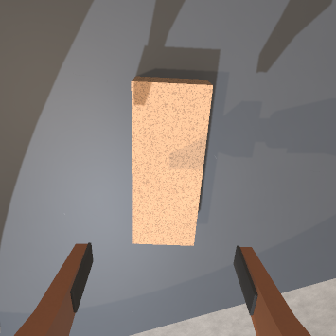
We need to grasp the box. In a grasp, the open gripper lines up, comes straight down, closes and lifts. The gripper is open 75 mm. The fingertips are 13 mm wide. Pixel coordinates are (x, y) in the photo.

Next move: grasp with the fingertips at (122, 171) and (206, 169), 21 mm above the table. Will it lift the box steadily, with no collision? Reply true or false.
true
